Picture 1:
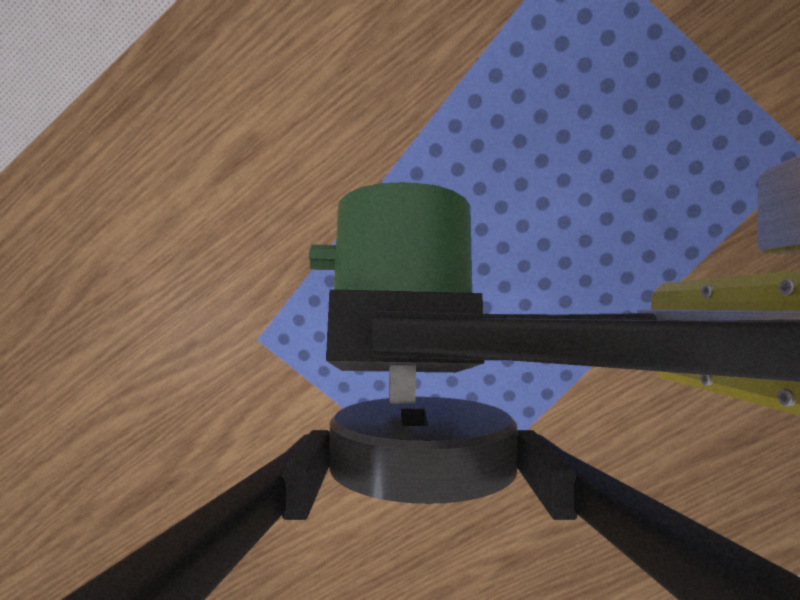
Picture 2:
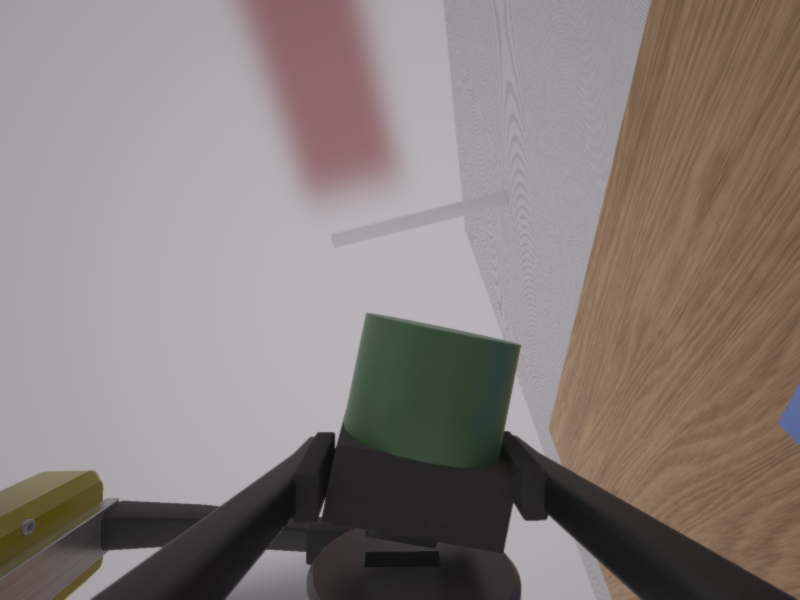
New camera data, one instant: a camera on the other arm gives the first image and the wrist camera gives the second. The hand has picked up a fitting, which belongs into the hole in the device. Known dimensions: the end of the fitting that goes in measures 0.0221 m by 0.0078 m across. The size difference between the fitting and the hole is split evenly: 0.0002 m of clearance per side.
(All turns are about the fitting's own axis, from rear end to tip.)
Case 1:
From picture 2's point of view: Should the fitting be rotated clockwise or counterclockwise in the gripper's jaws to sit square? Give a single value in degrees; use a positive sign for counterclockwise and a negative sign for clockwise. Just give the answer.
-2
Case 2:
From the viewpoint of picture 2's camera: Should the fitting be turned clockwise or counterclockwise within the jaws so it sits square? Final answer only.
Clockwise
